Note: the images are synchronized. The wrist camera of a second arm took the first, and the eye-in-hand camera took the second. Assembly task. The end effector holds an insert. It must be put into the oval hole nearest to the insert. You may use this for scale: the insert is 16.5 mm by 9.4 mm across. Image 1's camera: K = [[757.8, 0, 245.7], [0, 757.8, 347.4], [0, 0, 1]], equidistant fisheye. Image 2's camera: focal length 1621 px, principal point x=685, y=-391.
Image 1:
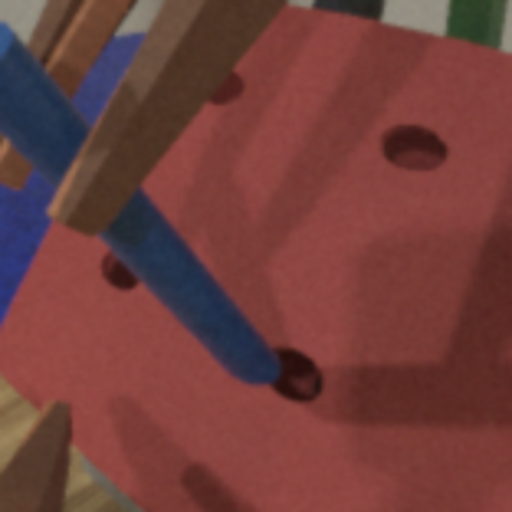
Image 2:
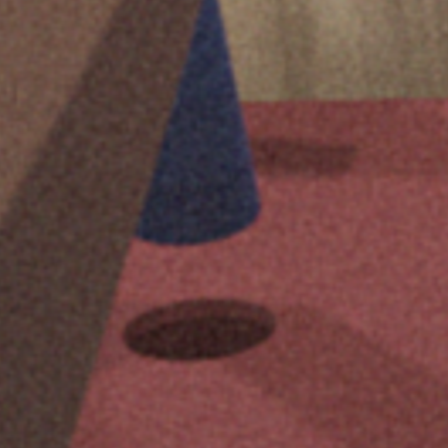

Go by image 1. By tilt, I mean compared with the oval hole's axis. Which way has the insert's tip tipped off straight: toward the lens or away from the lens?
Away from the lens, by 2°.

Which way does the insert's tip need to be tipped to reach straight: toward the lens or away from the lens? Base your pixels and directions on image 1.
Toward the lens, by 2°.

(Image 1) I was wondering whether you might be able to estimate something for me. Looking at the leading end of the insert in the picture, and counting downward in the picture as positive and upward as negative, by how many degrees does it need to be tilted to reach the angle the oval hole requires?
-16°

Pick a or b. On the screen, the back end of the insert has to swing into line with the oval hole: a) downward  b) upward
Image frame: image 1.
a

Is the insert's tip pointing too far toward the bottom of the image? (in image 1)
Yes
